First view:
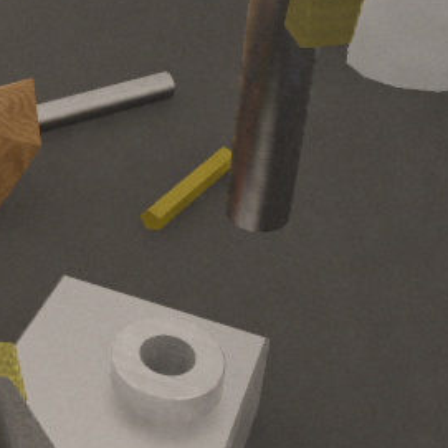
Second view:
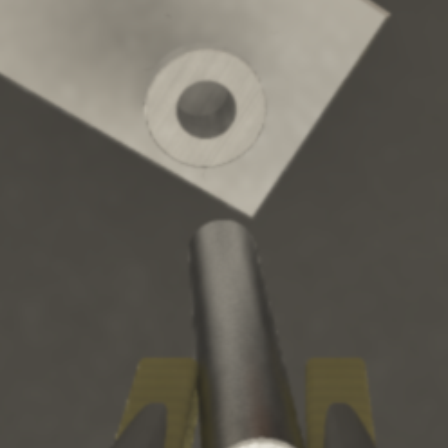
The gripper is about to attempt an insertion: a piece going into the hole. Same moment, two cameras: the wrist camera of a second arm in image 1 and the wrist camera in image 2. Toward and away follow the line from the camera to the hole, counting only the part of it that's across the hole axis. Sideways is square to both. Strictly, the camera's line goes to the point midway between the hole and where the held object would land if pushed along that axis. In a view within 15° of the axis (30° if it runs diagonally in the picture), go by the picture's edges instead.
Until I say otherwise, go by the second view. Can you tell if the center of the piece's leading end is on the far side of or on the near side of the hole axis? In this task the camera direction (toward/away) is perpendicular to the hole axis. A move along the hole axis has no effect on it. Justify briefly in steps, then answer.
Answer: The second view: tip at (222, 252), hole at (206, 110)
The first view: tip at (256, 213), hole at (167, 354)
Let g be the gap along the axis, d the offset away from the second view's camera, and s the offset to the right in the second view
s ≈ -4.1 mm
In the second view it looks 25.8 mm out along the axis: 0.26 g + 0.96 d + 0.03 s = 25.8
In the first view it looks 31.7 mm out along the axis: 0.7 g + 0.38 d + 0.61 s = 31.7
Solving: g = 40.1 mm, d = 16.1 mm
Answer: far side
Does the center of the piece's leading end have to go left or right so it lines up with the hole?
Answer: right
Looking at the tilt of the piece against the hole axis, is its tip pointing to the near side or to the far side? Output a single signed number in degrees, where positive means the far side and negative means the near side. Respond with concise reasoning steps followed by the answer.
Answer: Tip at (222, 252)
50 mm back along its center line: (243, 386)
If it were straight, that would be at (255, 392)
The difference has a component of 8.5 px to the near side
At about 6.47 px/mm, that's 8.5 / 6.47 = 1.3 mm
Its tail end leans asin(1.3 / 50) = 1° that way, so its tip points to the far side
Answer: +1
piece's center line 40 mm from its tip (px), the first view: (281, 40)
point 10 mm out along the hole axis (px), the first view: (169, 324)
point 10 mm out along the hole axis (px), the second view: (210, 122)
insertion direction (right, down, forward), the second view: [-0.16, -0.26, 0.95]
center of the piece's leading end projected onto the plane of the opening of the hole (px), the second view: (205, 181)
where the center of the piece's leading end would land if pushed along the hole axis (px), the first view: (236, 350)
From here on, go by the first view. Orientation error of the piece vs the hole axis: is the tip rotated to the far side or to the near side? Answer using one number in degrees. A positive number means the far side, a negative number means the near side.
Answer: +2
